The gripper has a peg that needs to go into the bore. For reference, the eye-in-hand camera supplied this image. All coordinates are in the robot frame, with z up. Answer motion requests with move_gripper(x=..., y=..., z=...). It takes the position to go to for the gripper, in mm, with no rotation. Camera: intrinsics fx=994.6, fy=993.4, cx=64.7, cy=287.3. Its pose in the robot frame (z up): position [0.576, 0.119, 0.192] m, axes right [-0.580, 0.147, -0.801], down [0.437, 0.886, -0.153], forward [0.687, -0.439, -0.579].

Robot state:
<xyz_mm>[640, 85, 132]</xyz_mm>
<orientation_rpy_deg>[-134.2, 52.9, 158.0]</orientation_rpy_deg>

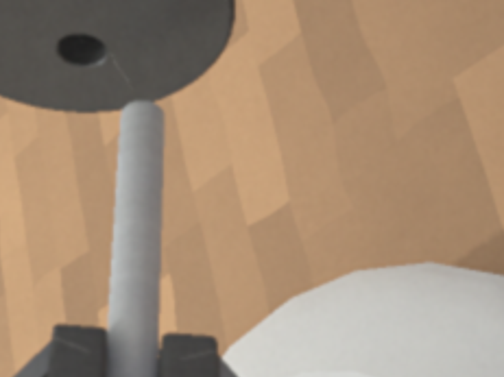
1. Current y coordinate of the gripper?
85 mm

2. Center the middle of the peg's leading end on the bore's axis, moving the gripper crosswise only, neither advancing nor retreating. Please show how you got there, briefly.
Now at [640, 85, 132]
Move by [3, -2, 7]
x: 640 + 3 = 643
y: 85 - 2 = 83
z: 132 + 7 = 139
So: move_gripper(x=643, y=83, z=139)
